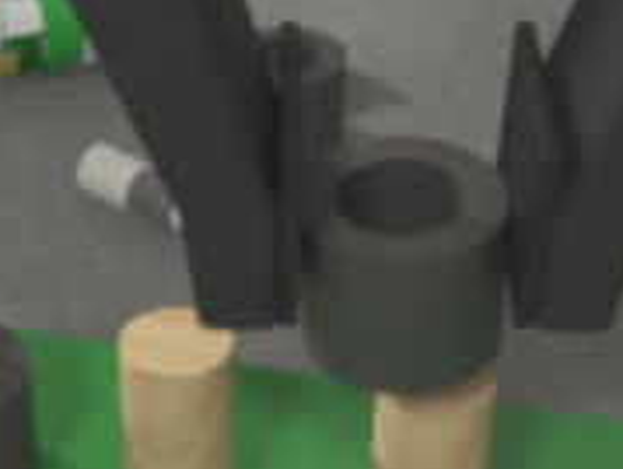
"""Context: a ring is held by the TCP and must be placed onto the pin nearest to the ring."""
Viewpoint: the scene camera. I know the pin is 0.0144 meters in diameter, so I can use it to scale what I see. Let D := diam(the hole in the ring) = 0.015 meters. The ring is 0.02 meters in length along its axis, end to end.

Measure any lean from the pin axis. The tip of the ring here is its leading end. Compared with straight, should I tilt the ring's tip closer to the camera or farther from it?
Closer to the camera.
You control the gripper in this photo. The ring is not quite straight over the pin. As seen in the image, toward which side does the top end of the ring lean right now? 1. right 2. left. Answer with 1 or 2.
2
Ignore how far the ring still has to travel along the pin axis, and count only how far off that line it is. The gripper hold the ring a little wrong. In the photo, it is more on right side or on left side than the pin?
Left side
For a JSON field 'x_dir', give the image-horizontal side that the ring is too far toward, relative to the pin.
left
